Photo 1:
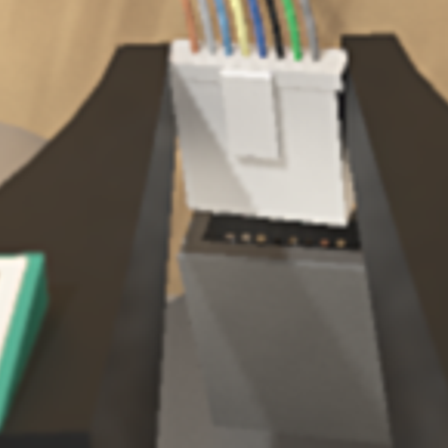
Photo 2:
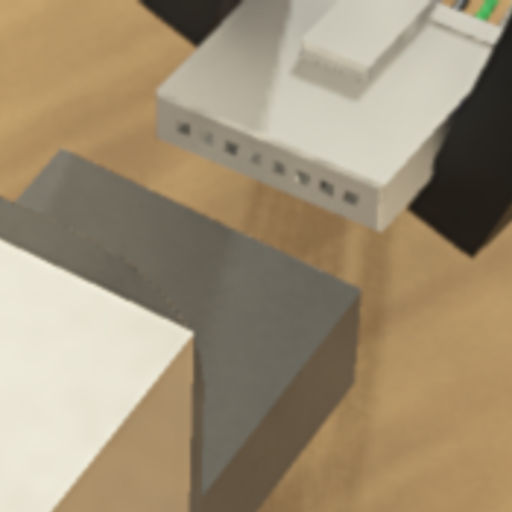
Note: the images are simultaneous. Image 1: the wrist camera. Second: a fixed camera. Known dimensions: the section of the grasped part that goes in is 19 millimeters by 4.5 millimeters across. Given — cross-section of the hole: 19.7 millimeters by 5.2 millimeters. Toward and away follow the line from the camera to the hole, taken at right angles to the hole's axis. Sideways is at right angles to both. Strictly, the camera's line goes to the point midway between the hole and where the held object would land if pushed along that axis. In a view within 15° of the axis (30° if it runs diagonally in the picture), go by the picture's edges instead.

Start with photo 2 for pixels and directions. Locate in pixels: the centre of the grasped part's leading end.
(266, 163)
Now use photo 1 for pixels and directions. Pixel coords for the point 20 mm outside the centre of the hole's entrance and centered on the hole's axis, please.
(263, 102)
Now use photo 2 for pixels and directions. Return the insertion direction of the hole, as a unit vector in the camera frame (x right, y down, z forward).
[-0.47, 0.69, -0.54]
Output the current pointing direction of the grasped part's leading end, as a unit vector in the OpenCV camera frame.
[-0.47, 0.62, -0.63]
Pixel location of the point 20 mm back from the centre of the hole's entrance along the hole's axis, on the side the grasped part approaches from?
(349, 91)
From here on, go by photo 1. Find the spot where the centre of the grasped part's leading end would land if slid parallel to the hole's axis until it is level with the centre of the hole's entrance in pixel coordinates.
(278, 252)
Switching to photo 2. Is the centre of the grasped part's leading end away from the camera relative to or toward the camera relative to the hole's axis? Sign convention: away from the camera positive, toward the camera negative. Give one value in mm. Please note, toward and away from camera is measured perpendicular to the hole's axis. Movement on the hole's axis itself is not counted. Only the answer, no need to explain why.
-3.4
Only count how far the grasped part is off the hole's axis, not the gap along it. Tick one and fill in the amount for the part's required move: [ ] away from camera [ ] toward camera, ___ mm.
Away from camera, 3.4 mm
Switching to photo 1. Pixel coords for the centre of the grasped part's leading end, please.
(270, 206)
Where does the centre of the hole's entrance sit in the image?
(283, 231)
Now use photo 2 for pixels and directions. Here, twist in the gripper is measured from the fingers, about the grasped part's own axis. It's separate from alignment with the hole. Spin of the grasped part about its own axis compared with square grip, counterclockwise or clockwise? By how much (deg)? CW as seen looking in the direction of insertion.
18 degrees clockwise
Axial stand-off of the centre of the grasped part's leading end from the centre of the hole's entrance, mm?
7.5 mm
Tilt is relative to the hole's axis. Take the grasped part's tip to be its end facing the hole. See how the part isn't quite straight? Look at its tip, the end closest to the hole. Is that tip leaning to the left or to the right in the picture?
Left
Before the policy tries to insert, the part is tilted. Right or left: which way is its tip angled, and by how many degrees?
Left, 3 degrees
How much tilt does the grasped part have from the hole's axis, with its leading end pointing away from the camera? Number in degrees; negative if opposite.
-6
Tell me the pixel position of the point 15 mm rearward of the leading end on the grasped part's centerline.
(369, 53)
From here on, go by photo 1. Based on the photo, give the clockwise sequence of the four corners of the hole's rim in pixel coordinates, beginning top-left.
(211, 211), (365, 220), (360, 251), (201, 241)
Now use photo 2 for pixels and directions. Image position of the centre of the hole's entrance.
(211, 262)
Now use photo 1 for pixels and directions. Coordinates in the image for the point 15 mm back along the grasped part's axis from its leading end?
(259, 97)
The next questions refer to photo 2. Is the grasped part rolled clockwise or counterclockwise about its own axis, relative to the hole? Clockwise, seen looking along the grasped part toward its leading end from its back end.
clockwise
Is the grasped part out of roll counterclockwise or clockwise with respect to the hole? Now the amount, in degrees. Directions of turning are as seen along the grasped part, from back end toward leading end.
4 degrees clockwise
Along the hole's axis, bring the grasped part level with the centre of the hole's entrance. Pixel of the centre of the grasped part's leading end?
(213, 228)
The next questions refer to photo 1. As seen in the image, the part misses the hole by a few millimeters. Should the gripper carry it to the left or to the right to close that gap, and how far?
To the right, 1.0 mm
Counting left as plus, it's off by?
1.0 mm
